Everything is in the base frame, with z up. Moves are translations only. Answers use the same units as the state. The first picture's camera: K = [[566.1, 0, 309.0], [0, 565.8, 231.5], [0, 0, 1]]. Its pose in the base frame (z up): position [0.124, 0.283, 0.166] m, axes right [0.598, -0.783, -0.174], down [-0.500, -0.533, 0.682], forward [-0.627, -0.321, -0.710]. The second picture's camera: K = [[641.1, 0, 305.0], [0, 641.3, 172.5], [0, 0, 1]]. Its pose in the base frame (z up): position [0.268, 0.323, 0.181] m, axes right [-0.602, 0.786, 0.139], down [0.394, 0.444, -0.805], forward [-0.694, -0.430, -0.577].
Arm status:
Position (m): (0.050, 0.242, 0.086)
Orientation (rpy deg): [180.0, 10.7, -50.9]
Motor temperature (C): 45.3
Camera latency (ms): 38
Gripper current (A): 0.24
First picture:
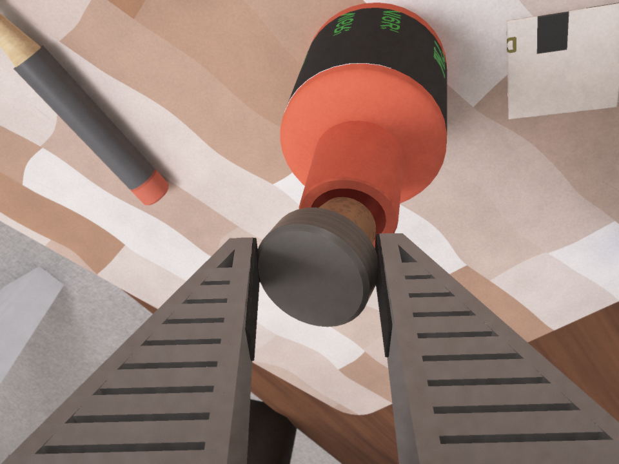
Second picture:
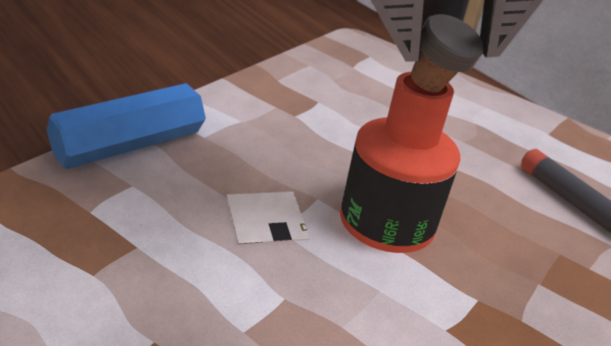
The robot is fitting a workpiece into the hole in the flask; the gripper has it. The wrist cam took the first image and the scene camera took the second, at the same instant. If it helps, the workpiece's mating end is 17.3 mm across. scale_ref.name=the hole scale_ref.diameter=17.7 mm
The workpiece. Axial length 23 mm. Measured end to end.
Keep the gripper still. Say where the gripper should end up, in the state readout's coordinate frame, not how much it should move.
(0.050, 0.242, 0.086)

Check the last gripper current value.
0.24 A

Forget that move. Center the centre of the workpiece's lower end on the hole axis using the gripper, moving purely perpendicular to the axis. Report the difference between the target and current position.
(0.000, 0.000, 0.000)
